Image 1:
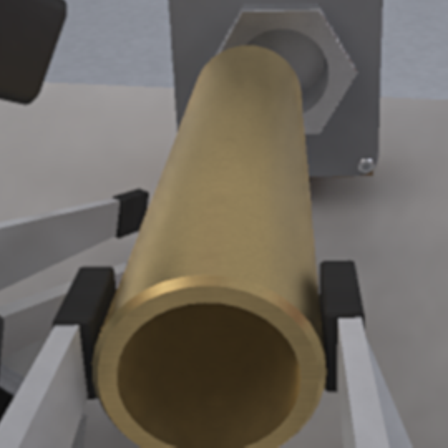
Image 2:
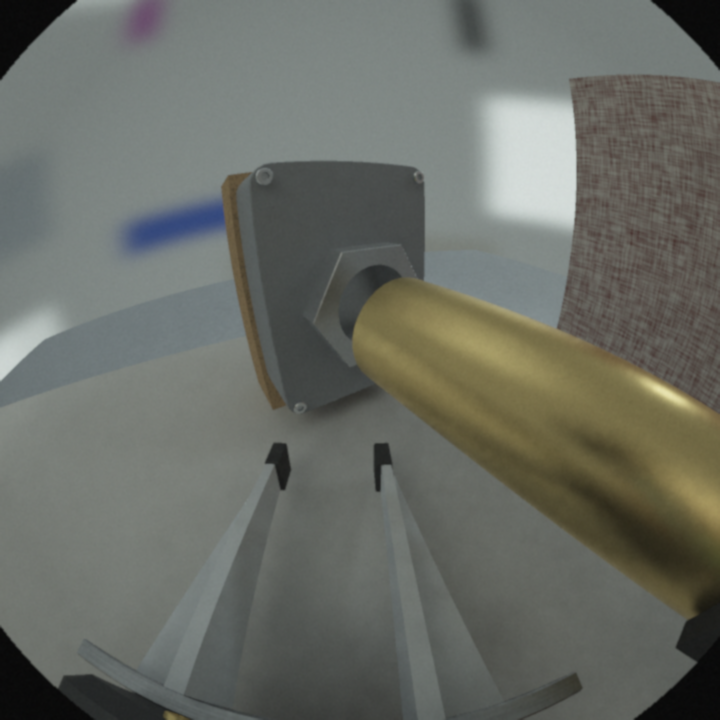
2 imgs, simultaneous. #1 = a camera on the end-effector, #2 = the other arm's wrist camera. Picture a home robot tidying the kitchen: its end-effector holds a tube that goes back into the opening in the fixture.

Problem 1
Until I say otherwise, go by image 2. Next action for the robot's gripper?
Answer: Move the tube 4.5 mm up in the image and 10.8 mm farther from the camera. Then guide it straight in.
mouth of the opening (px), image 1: [282, 74]
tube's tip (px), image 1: [248, 96]
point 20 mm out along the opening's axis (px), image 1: [282, 92]
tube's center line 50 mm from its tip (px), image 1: [239, 162]
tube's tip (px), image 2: [399, 331]
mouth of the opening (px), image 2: [375, 306]
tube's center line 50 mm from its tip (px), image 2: [538, 409]
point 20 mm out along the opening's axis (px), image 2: [406, 320]
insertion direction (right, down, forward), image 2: [-0.54, -0.39, 0.74]
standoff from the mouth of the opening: 29.9 mm
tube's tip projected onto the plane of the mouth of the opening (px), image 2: [352, 307]
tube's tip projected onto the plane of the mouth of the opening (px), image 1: [252, 69]

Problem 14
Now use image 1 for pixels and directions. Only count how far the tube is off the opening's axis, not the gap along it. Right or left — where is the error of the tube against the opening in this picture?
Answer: Left

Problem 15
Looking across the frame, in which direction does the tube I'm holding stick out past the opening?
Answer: To the left.

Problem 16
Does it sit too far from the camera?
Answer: No.

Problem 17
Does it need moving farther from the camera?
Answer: Yes.

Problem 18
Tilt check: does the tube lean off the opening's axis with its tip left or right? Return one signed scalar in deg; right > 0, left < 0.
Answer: 0.0
